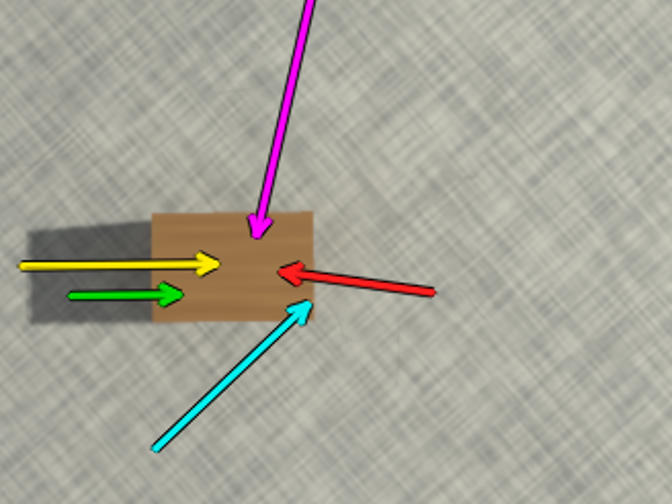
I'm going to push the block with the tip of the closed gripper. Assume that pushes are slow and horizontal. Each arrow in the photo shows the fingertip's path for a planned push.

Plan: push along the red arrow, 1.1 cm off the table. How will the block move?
It slides along with almost no turn.
